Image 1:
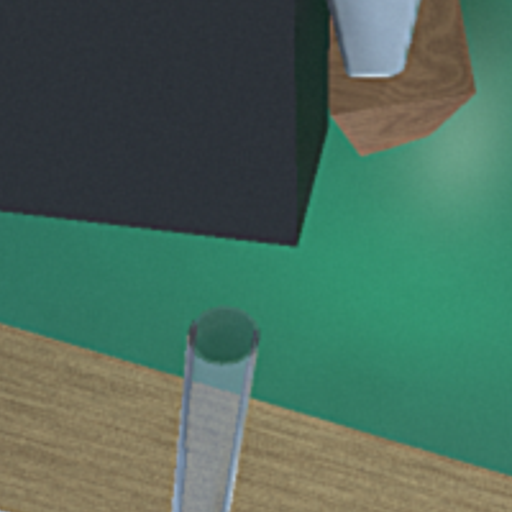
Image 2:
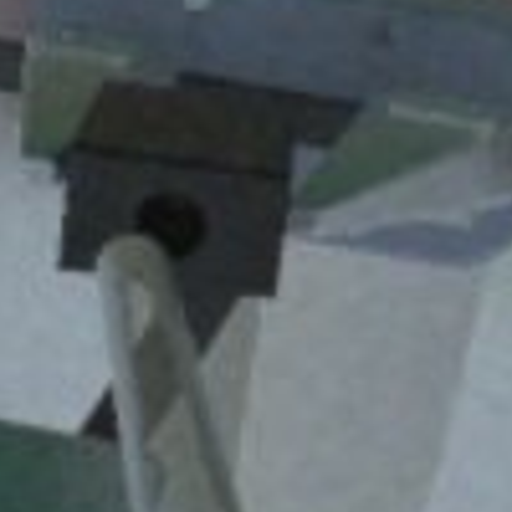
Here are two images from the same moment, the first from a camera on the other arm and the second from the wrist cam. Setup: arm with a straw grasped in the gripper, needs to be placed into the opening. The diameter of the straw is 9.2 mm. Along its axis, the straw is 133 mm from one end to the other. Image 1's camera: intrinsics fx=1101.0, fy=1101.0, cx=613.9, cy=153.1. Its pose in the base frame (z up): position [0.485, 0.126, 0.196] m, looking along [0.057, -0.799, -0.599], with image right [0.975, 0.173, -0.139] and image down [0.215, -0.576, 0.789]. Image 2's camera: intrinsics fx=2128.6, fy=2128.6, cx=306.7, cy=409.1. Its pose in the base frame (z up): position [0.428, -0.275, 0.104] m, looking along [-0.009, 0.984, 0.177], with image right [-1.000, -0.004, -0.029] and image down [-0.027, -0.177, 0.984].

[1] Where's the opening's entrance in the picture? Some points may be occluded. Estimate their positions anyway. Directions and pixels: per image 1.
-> (176, 176)
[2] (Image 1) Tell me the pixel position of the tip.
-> (224, 335)
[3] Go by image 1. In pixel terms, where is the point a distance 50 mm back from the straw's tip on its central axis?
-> (203, 492)
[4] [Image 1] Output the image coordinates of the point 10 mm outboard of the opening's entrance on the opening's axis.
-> (183, 233)
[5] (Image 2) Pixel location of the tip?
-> (133, 271)
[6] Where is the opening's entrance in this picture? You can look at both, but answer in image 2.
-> (170, 225)
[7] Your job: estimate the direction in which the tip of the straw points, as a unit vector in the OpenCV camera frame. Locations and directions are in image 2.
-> [-0.13, -0.31, 0.94]
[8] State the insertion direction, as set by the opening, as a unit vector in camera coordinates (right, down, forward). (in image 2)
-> [0.00, -0.32, 0.95]
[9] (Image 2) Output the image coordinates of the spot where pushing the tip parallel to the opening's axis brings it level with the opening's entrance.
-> (151, 208)
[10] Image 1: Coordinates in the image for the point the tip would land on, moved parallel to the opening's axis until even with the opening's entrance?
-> (207, 165)
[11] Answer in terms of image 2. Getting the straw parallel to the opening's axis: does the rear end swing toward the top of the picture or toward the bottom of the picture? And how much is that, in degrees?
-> down, 1°
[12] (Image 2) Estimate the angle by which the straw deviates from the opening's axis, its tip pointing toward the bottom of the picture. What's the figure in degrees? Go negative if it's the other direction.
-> 1
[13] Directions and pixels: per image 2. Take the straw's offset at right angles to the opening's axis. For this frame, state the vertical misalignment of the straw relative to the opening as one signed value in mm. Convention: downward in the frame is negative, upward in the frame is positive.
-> +2.5 mm
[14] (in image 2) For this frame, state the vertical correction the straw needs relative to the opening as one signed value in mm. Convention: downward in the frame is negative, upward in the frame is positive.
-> -2.5 mm
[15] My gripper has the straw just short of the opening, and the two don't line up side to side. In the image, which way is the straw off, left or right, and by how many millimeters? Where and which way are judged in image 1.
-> Right, 3.4 mm
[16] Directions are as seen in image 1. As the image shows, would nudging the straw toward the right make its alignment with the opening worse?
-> Yes
